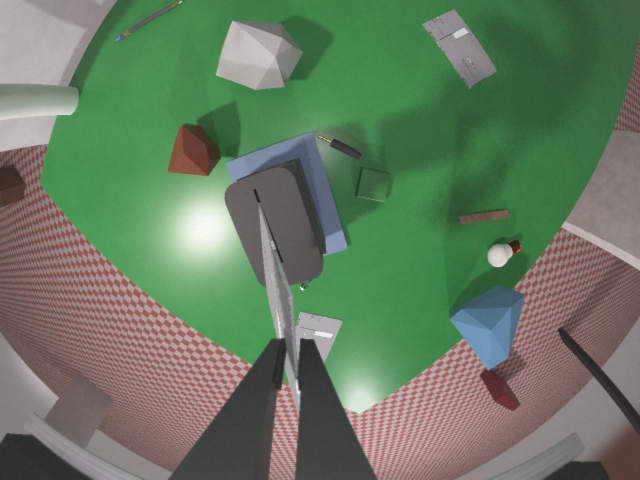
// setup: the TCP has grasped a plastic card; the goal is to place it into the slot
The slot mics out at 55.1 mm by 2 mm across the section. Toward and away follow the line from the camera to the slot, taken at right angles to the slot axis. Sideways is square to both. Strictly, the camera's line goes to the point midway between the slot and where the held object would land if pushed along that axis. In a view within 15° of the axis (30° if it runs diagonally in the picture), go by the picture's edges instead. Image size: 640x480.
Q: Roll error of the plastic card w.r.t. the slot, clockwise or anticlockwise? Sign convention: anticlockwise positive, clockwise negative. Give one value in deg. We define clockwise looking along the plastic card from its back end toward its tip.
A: -17
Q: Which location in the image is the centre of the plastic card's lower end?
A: (263, 251)
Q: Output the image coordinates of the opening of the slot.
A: (268, 227)
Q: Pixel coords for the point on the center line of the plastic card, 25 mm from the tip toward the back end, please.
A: (268, 272)
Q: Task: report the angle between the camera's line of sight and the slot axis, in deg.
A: 21
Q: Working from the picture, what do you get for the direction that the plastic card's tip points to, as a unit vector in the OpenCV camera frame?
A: [-0.29, -0.36, 0.89]
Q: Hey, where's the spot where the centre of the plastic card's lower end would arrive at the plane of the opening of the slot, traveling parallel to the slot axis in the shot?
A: (274, 229)
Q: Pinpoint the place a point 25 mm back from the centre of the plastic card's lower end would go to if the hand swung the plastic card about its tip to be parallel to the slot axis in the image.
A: (252, 272)
